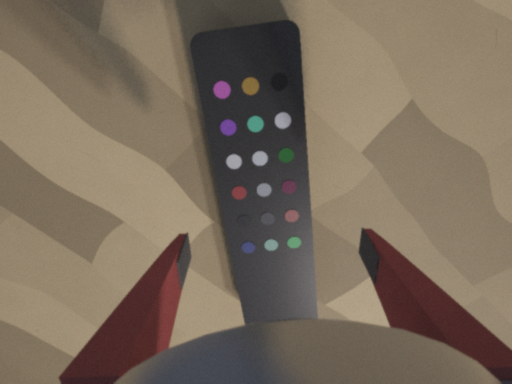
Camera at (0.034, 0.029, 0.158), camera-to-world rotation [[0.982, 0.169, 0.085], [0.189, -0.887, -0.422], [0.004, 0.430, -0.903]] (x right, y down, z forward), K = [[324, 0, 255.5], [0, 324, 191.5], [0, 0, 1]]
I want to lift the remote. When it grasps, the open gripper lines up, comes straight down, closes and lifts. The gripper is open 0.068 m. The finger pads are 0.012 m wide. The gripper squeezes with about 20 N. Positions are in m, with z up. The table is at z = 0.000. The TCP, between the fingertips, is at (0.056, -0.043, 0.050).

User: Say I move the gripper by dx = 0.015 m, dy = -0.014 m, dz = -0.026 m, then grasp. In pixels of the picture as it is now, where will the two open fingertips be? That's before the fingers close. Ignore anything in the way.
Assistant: (227, 243) and (365, 239)

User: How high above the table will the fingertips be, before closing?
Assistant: 0.024 m

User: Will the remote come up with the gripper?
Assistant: No
